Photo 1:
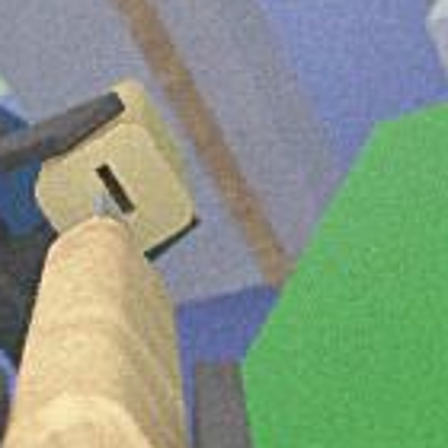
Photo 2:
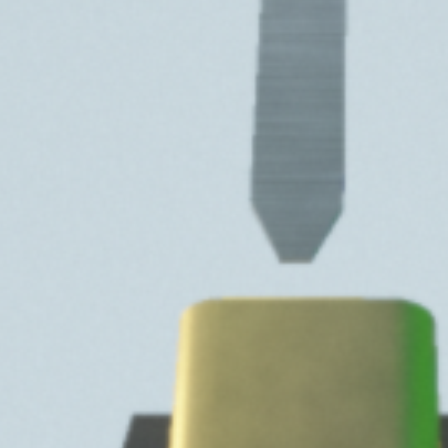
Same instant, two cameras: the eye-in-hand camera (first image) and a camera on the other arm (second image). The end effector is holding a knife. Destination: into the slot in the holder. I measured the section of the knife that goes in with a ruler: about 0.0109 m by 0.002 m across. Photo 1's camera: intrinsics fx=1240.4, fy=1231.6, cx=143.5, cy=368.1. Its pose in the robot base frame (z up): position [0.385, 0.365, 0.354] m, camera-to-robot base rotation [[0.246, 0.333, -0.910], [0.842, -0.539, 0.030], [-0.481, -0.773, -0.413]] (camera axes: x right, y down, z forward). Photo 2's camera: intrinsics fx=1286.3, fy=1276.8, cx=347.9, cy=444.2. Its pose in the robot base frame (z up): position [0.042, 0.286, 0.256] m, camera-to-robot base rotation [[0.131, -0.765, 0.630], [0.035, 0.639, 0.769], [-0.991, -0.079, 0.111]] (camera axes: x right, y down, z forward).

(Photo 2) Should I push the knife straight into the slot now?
Yes. It's lined up and straight, so guide it straight in.
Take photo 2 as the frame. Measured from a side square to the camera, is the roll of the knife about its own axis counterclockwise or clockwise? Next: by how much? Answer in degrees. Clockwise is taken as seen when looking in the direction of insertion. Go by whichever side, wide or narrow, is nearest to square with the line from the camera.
3° clockwise
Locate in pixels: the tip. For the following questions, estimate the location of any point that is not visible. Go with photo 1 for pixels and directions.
(114, 205)
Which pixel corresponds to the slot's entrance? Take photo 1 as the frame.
(115, 189)
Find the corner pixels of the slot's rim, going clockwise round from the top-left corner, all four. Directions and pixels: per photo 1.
(94, 169), (106, 162), (136, 208), (124, 216)
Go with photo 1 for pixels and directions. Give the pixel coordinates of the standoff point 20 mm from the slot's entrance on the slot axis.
(114, 210)
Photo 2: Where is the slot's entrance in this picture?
(292, 378)
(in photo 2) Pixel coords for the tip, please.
(295, 260)
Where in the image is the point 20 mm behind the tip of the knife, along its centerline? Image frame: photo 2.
(299, 125)
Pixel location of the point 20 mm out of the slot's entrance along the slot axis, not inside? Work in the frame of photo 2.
(296, 229)
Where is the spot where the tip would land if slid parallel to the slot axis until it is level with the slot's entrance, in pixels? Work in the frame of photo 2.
(292, 378)
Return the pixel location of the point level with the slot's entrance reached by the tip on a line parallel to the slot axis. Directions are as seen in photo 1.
(115, 189)
